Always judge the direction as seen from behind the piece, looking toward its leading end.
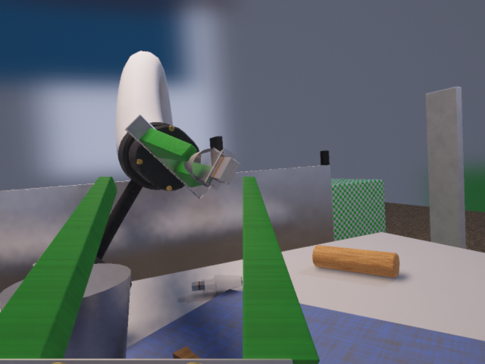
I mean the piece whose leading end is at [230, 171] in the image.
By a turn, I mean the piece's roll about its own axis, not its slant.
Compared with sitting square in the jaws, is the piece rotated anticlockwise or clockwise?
Clockwise
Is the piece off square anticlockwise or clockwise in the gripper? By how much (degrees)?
Clockwise, 13 deg
